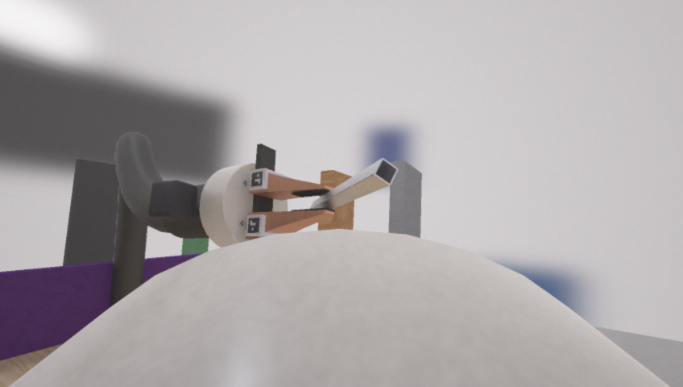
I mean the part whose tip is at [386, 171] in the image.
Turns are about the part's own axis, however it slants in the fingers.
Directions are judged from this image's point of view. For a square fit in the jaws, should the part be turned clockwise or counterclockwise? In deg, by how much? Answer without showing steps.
counterclockwise, 28.8°
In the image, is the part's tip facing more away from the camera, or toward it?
toward
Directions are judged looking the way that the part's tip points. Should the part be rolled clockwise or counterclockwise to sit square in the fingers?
clockwise
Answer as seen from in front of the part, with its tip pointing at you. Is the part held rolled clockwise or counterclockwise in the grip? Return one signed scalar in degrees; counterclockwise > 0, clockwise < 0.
-28.8
